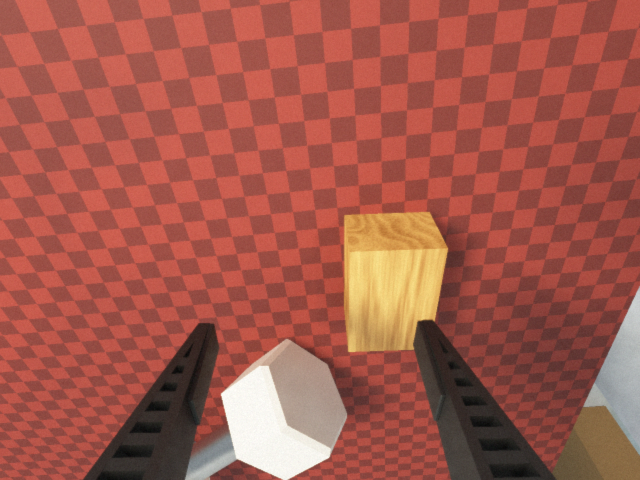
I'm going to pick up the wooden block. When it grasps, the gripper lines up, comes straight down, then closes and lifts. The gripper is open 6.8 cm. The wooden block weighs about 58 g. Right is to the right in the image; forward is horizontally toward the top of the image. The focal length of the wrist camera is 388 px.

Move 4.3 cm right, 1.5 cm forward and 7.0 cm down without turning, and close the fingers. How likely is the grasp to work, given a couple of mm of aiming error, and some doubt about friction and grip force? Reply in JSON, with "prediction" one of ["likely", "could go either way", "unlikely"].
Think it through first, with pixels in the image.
Open fingertips: [334, 200] and [477, 198]
Their height above the table: 1.1 cm
Way in: clear.
Between the pads: nothing. They close 0.7 cm to the side of it.
Answer: {"prediction": "unlikely"}
